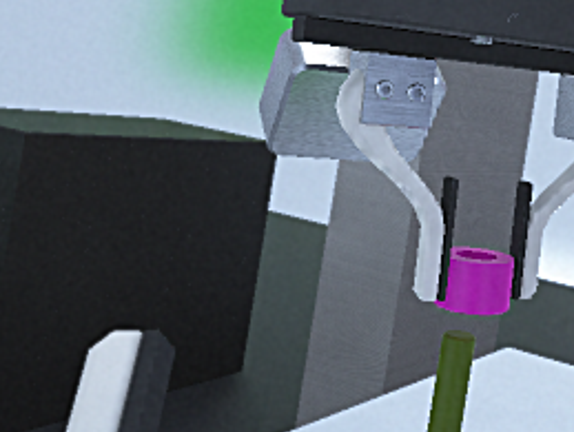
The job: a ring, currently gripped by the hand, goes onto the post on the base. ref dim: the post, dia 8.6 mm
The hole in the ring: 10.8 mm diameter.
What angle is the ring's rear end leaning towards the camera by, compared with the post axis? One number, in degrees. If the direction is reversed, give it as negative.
+1

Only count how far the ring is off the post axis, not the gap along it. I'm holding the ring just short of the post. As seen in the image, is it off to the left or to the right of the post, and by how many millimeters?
To the right, 2 mm

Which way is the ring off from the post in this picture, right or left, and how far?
Right, 2 mm

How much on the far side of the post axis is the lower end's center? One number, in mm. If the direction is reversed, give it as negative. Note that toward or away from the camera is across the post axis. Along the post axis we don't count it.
+3

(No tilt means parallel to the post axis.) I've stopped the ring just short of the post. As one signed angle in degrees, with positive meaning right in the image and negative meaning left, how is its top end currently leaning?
-3°

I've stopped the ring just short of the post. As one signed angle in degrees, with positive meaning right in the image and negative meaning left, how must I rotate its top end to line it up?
3°

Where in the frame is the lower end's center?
x=471, y=305

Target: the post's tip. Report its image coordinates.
x=459, y=334

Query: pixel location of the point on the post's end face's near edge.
x=459, y=337

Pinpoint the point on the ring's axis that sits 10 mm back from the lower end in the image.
x=475, y=266

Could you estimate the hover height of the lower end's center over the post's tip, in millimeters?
7

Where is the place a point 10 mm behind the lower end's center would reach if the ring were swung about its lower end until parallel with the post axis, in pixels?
x=477, y=266

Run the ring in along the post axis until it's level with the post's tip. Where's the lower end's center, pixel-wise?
x=466, y=331
